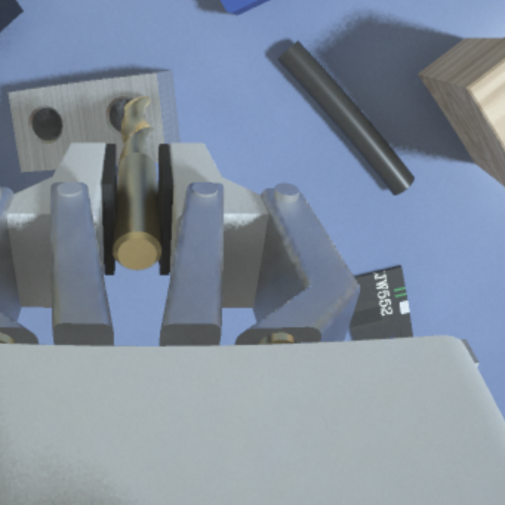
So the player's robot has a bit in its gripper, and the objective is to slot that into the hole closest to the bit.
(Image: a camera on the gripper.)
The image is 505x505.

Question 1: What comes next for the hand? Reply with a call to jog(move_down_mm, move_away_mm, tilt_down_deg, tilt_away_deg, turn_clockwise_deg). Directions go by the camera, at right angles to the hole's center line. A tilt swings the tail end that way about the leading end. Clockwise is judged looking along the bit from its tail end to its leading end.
jog(2.3, 7.7, -20, 10, 0)
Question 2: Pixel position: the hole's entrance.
(125, 116)
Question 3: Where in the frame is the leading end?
(137, 104)
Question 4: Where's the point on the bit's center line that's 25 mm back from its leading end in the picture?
(137, 136)
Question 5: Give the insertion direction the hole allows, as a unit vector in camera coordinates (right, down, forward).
[0.30, -0.30, 0.91]
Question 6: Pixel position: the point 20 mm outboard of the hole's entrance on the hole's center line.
(104, 125)
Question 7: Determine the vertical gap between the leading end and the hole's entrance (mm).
7 mm
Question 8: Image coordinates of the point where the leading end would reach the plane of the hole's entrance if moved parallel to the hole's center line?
(143, 102)
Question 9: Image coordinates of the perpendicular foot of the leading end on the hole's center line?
(118, 119)
